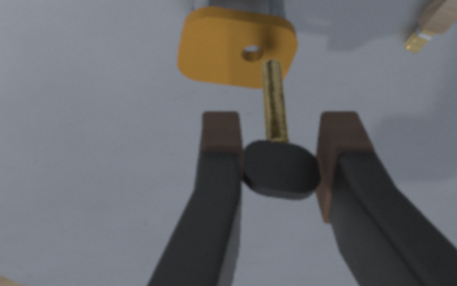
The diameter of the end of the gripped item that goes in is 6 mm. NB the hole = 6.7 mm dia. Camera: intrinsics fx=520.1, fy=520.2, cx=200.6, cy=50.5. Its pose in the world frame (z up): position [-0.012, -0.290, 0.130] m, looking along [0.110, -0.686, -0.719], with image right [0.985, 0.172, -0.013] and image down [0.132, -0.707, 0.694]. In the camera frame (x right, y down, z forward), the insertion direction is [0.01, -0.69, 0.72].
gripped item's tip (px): (271, 65)
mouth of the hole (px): (252, 54)
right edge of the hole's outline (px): (263, 53)
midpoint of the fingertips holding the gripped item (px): (276, 148)
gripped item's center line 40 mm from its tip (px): (281, 186)
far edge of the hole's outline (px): (253, 61)
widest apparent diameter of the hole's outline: 23 px
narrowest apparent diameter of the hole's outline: 16 px
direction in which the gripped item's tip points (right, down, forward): [0.04, -0.69, 0.72]
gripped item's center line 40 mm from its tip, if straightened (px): (285, 186)
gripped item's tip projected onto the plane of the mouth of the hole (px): (270, 56)
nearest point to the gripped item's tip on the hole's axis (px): (253, 63)
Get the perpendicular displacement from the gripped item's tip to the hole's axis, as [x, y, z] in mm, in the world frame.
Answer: [-5.4, -0.1, 0.0]
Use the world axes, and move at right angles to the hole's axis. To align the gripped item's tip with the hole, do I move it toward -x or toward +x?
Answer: -x
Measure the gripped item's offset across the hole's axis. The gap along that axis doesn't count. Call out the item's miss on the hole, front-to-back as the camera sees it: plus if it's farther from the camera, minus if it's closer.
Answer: +1.6 mm
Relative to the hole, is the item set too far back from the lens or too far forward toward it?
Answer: Too far back from the lens, 1.6 mm.
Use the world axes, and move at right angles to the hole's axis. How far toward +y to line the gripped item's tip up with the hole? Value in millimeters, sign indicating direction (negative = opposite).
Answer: -0.1
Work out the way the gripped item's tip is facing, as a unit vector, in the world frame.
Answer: [0.03, 0.00, -1.00]
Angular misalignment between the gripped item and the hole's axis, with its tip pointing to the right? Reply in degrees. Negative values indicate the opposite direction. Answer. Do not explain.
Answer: 1.5
